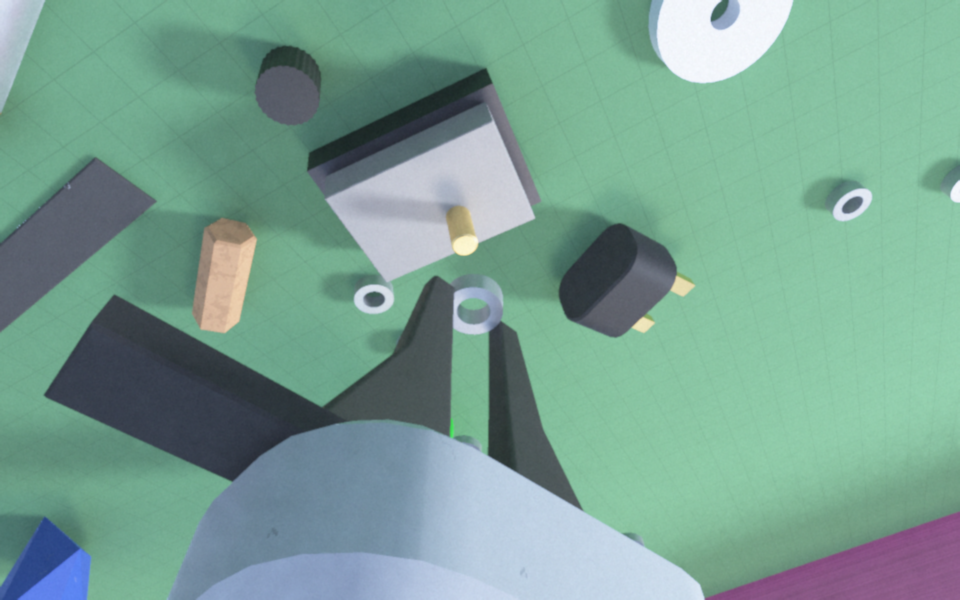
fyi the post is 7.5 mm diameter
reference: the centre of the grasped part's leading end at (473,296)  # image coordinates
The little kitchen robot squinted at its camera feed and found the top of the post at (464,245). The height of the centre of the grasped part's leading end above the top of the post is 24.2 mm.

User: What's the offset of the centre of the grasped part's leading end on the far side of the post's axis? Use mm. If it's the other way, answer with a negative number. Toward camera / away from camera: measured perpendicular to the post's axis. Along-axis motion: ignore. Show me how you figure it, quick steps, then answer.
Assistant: Leading end at (473,296), post at (464,245)
Gap along the axis ≈ 24.2 mm
Pushed straight on, it lands at (460,238)
Its miss has a component of 8.3 px to the near side
Scale that way ≈ 2.83 px/mm
Offset = 8.3 / 2.83 = 2.9 mm
Final answer: -2.9

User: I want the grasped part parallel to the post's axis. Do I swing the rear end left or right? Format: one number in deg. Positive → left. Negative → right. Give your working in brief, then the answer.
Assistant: Leading end at (473,296)
10 mm back along its center line: (473,322)
If it were straight, that would be at (480,325)
The difference has a component of 5.8 px left
At about 4.24 px/mm, that's 5.8 / 4.24 = 1.4 mm
Its rear end leans asin(1.4 / 10) = 8° that way, so its leading end points right
Final answer: -8

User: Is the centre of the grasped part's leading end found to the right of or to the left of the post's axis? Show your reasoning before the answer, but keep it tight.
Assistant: Leading end at (473,296), post at (464,245)
Gap along the axis ≈ 24.2 mm
Pushed straight on, it lands at (460,238)
Its miss has a component of 2.5 px left
Scale that way ≈ 3.58 px/mm
Offset = 2.5 / 3.58 = 0.7 mm
Final answer: left

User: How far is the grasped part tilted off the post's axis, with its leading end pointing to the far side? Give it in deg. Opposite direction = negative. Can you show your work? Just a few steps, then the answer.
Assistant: Leading end at (473,296)
10 mm back along its center line: (473,322)
If it were straight, that would be at (480,325)
The difference has a component of 3.8 px to the near side
At about 2.95 px/mm, that's 3.8 / 2.95 = 1.3 mm
Its rear end leans asin(1.3 / 10) = 7° that way, so its leading end points to the far side
Final answer: 7
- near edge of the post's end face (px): (462,236)
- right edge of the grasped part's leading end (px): (502,292)
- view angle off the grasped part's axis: 37°
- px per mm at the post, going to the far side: 2.8
